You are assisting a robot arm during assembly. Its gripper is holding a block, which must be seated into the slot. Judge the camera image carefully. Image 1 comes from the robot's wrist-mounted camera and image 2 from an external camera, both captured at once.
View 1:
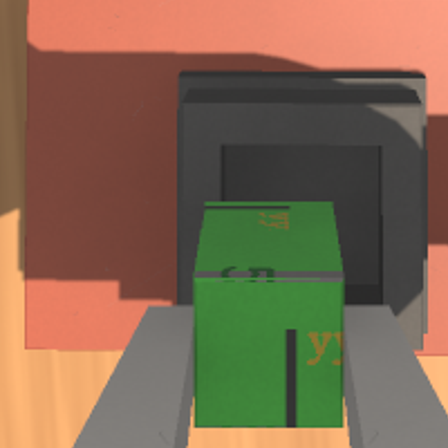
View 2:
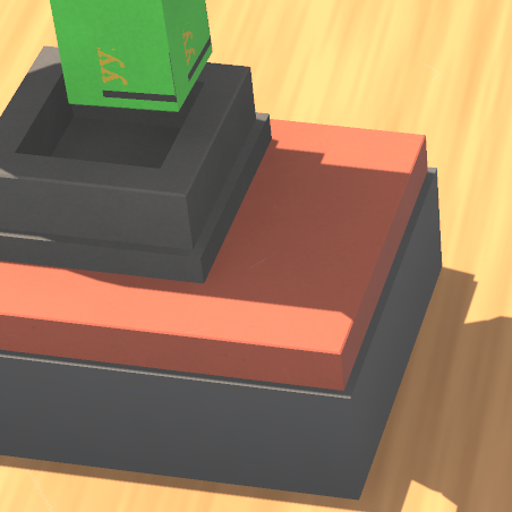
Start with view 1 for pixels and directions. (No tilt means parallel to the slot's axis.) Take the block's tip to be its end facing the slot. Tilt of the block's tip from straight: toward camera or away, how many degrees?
Toward, 2.3°
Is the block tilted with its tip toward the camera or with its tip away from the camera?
It's tilted 2.3° with its tip toward the camera.
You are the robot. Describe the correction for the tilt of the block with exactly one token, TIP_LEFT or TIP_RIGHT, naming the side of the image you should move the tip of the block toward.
TIP_RIGHT
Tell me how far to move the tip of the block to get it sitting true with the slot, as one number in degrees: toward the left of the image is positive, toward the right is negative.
-2.2°
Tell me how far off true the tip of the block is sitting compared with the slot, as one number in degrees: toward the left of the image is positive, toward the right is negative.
2.2°
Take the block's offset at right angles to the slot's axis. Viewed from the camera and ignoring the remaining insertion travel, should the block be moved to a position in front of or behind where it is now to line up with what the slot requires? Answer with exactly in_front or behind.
in_front
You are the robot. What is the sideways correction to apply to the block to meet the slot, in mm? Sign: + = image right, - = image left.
+5.0 mm
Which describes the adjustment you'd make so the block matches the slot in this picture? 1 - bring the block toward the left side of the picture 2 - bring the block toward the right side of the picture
2
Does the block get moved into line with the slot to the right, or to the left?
right
